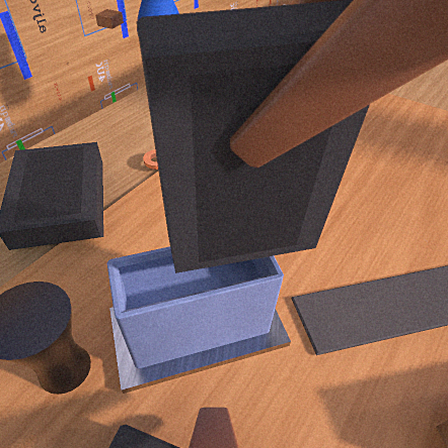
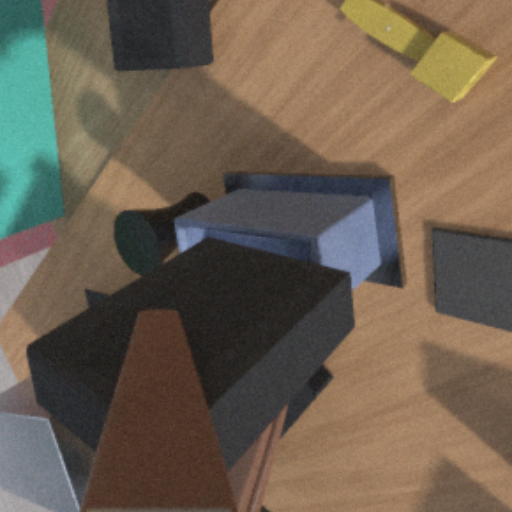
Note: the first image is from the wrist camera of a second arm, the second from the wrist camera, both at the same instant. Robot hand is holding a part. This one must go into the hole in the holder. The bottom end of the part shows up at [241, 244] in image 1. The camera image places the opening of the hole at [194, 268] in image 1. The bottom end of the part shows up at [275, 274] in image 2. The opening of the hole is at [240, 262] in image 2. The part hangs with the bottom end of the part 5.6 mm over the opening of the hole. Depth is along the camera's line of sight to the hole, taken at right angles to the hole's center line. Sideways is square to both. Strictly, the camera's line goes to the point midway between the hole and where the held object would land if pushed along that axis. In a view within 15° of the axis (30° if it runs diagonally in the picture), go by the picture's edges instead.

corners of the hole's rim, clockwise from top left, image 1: [117, 264], [253, 234], [272, 271], [124, 307]
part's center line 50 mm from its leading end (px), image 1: [255, 111]
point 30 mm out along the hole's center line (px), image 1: [190, 202]
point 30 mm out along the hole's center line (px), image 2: [178, 301]
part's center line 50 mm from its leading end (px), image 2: [155, 370]
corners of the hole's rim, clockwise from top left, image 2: [181, 227], [306, 245], [314, 304], [188, 274]
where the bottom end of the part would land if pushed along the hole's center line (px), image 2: [285, 267]
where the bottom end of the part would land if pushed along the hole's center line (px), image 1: [240, 255]
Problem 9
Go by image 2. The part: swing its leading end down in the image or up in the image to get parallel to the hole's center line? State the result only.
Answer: down
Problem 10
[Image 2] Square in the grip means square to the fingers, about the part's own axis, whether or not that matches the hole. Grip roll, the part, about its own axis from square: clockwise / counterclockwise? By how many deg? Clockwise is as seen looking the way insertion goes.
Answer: counterclockwise, 9°
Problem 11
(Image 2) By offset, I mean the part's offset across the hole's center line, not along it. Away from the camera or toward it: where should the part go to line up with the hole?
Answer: Away from it
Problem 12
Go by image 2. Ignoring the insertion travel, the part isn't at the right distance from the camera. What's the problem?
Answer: It's too close to the camera.
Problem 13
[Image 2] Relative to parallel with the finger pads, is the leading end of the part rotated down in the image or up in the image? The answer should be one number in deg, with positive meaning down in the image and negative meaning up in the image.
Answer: -3
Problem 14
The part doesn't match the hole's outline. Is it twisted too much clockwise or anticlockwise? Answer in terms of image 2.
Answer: clockwise
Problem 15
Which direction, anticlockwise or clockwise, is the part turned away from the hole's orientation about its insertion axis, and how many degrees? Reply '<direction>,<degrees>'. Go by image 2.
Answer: clockwise,4
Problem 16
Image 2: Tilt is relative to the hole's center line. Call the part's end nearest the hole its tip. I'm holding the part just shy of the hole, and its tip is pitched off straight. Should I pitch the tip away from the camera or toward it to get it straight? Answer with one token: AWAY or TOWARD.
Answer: AWAY
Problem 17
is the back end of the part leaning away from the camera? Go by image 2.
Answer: yes
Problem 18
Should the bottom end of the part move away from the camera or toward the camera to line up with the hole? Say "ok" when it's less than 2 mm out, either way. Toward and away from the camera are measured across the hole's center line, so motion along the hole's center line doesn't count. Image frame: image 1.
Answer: toward
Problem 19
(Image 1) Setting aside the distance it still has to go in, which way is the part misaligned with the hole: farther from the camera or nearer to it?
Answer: Farther
